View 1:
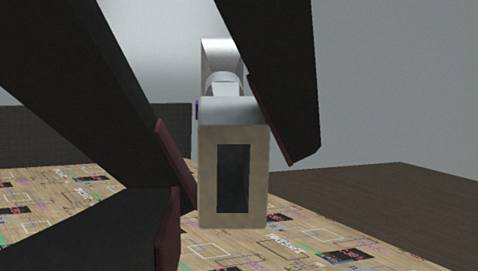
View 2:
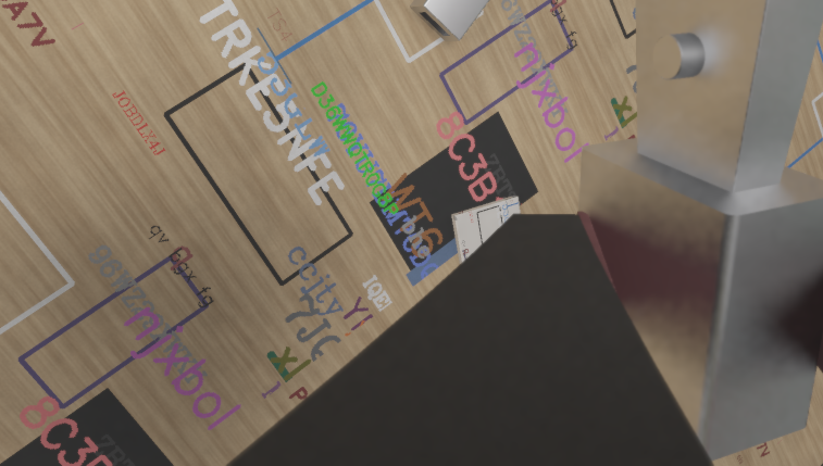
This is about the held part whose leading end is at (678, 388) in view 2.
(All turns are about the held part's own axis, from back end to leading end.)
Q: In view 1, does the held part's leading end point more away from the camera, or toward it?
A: toward

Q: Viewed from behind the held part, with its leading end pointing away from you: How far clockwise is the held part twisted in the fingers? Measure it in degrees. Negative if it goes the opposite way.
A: -27

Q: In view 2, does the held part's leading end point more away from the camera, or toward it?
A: away
